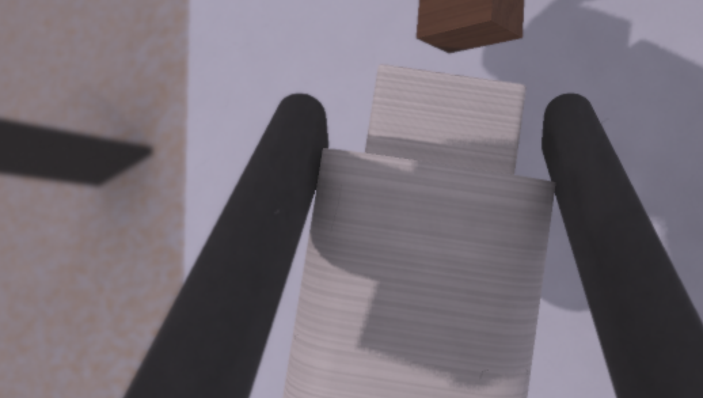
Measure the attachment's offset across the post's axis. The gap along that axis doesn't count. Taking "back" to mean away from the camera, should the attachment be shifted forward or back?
forward

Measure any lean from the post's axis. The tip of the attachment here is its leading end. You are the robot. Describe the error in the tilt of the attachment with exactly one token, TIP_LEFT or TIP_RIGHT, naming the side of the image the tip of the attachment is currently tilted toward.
TIP_RIGHT

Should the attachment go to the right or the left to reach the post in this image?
The right

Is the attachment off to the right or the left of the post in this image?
The left

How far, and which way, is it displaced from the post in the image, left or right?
2.6 mm left

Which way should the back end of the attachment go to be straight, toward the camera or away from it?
Toward the camera, by 7°.

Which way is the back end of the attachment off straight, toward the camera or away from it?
Away from the camera, by 7°.
